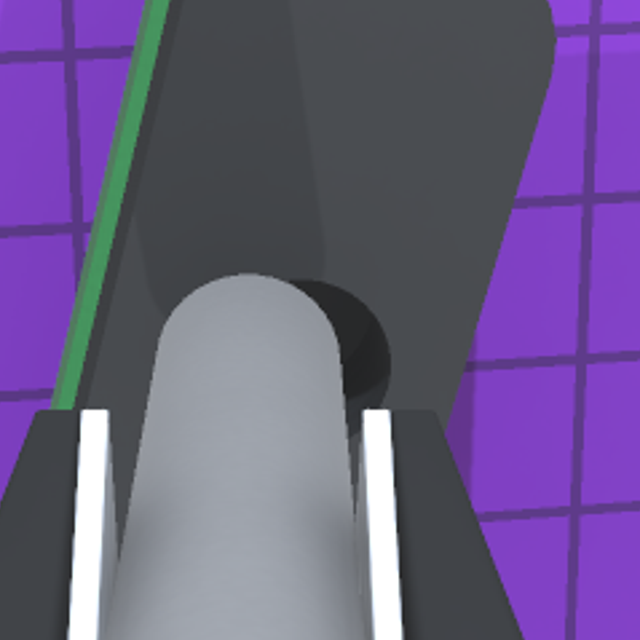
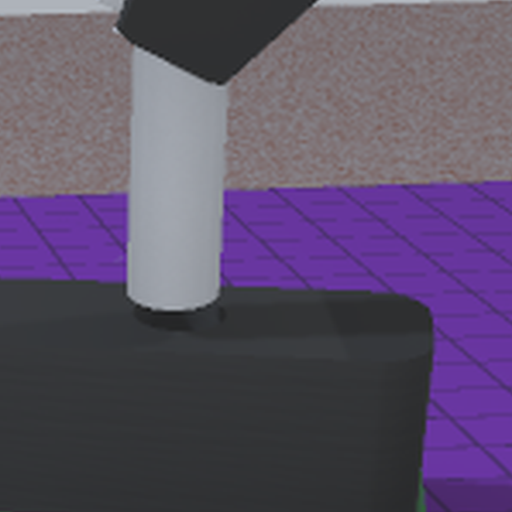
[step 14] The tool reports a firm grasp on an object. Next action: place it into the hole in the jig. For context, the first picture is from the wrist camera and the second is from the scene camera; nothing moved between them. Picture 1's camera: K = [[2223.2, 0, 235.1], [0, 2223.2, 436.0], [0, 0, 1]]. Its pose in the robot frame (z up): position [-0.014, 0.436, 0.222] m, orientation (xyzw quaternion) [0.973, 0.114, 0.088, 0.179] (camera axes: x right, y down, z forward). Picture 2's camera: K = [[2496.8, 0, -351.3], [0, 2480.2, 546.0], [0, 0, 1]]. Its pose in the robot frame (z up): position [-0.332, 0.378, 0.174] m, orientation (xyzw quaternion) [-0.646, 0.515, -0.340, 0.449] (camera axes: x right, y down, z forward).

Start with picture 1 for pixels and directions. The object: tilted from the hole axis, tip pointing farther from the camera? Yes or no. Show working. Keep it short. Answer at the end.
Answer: If it were straight, the object would be seen about 18° from end-on
It's seen about 17° from end-on
Its back end leans 18 - 17 = 1° closer to the camera, so its tip points farther from the camera
Final answer: yes
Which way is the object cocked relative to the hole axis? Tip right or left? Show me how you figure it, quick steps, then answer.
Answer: Tip at (248, 363)
30 mm back along its center line: (241, 517)
If it were straight, that would be at (264, 529)
The difference has a component of 21.2 px left
At about 17.49 px/mm, that's 21.2 / 17.49 = 1.2 mm
Its back end leans asin(1.2 / 30) = 2° that way, so its tip points right
Final answer: right
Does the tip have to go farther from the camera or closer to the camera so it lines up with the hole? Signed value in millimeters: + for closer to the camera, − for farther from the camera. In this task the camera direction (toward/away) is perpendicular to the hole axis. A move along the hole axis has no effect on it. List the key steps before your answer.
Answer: Picture 1: tip at (248, 363), hole at (299, 367)
Picture 2: tip at (172, 291), hole at (179, 313)
Let g be the gap along the axis, d the offset away from picture 1's camera, and s the offset to the right in picture 1
s ≈ -3.6 mm
In picture 1 it looks -0.9 mm out along the axis: 0.32 g + 0.95 d + 0.03 s = -0.9
In picture 2 it looks 3.2 mm out along the axis: 0.93 g + 0.13 d + 0.36 s = 3.2
Solving: g = 5.2 mm, d = -2.6 mm
Final answer: -2.6
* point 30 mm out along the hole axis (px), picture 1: (326, 527)
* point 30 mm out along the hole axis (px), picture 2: (190, 114)
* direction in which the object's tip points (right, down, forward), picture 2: [0.07, 0.86, 0.50]
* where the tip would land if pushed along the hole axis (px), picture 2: (170, 324)
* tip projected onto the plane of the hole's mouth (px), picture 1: (246, 341)
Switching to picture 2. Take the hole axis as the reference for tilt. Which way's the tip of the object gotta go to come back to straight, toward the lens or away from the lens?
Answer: Toward
